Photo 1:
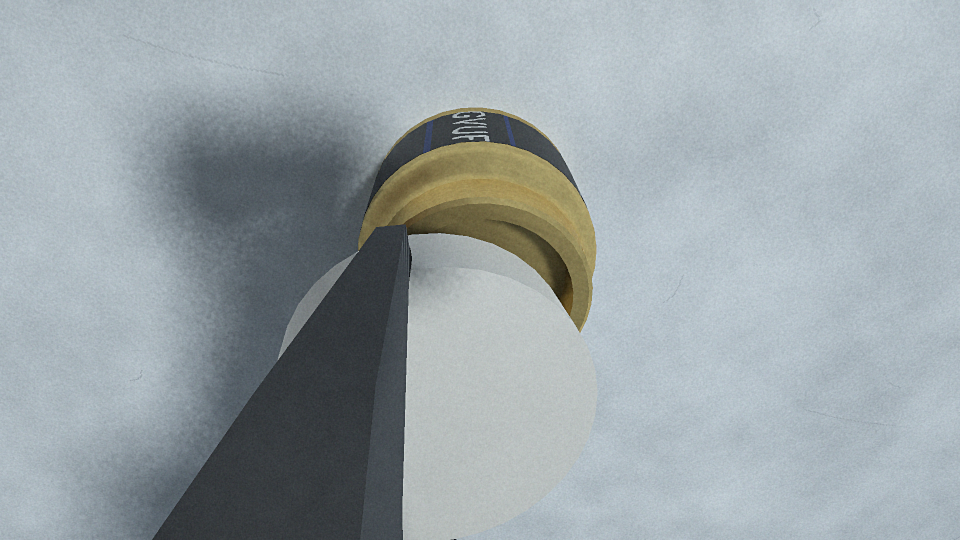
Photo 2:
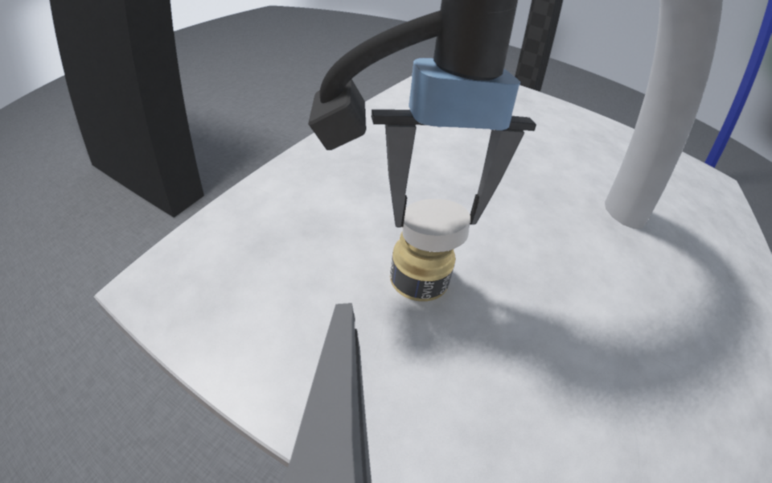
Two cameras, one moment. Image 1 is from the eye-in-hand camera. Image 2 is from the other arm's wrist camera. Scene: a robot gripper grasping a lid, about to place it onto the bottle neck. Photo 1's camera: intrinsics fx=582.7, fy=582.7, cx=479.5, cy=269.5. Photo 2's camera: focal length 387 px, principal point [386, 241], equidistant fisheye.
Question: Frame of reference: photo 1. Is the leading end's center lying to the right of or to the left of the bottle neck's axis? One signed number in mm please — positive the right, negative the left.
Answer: -10
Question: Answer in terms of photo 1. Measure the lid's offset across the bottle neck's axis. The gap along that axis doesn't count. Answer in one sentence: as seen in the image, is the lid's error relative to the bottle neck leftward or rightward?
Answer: Its error is leftward.
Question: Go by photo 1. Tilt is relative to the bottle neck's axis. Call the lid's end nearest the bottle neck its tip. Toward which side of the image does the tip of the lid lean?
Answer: Left
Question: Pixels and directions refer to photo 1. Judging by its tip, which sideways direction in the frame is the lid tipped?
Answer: Left
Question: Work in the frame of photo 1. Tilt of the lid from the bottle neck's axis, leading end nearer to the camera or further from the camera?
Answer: Further
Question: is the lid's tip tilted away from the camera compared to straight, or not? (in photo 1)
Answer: yes
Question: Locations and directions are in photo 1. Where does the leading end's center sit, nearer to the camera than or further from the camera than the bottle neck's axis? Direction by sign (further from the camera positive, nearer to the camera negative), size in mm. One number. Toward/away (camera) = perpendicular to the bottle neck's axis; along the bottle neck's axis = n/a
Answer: 2
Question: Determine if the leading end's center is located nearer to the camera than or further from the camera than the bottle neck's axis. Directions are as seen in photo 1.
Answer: Further
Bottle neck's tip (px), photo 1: [480, 303]
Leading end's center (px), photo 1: [431, 369]
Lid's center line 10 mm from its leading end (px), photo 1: [436, 402]
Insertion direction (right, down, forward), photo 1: [-0.04, -0.51, 0.86]
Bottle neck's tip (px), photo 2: [427, 239]
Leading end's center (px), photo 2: [435, 231]
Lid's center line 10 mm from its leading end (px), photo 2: [435, 220]
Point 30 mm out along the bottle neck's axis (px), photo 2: [433, 211]
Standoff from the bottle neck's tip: 17 mm
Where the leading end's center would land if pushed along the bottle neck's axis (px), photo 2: [432, 247]
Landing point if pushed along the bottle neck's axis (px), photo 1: [433, 313]
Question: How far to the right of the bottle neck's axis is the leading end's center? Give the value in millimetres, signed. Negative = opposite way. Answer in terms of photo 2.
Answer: 5
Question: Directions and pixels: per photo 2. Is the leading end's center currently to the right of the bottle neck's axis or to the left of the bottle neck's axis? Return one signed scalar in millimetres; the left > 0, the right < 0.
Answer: -5
